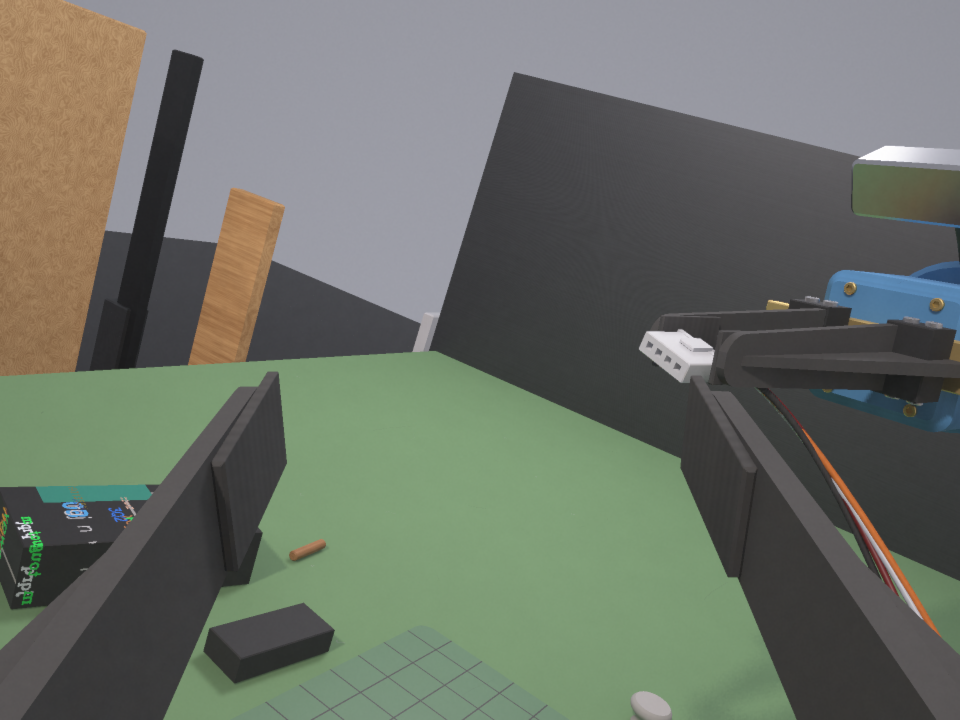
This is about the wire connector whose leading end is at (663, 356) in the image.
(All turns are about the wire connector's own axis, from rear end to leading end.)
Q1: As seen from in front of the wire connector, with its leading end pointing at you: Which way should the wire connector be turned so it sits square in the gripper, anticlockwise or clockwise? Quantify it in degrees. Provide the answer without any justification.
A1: 16.9° anticlockwise

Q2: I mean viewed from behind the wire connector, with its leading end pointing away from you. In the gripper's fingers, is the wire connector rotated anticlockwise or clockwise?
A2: Anticlockwise

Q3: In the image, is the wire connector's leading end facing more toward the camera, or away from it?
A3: Toward

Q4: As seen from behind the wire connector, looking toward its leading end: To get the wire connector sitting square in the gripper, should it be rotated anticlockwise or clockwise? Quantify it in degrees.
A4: 16.9° clockwise

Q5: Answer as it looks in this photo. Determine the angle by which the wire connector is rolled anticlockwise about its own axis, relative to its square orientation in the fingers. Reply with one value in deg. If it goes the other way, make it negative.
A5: -16.9
